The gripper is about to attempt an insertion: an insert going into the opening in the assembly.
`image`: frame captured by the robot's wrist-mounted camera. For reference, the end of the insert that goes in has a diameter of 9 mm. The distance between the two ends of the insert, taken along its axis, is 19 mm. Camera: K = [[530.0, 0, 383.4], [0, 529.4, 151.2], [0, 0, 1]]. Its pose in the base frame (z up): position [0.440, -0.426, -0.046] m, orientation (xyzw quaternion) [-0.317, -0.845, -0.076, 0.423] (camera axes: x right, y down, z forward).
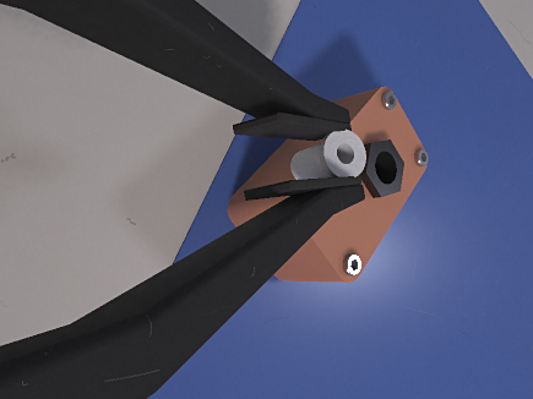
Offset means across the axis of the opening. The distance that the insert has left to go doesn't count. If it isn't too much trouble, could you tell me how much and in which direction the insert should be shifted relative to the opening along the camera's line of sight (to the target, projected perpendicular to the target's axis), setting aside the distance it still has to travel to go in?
42 mm away from the camera
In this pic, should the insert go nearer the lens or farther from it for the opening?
Farther
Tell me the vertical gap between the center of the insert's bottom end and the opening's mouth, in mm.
7
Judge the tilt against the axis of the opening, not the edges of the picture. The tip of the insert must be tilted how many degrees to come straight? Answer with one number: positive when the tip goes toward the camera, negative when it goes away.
+11°
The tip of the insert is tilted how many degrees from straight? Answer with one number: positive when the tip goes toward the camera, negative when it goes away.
-11°
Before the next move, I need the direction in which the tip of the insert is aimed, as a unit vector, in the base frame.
[-0.12, 0.16, -0.98]
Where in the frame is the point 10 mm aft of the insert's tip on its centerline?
[326, 160]
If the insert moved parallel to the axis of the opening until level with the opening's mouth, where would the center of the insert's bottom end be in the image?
[287, 170]
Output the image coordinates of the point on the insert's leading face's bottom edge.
[309, 183]
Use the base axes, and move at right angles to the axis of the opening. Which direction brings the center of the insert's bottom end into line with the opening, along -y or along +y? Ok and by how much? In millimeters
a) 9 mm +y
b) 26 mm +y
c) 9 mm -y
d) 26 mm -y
b
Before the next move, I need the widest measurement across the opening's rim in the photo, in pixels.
34
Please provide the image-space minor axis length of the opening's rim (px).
21
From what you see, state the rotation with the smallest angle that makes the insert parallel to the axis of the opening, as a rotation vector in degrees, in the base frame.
[-9, -7, 0]
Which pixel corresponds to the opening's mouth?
[386, 167]
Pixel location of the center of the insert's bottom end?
[305, 167]
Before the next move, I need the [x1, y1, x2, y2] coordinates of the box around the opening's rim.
[375, 151, 396, 184]
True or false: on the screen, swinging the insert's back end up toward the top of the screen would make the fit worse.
True
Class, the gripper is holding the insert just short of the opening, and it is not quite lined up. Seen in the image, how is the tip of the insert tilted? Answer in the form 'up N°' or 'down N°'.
down 4°
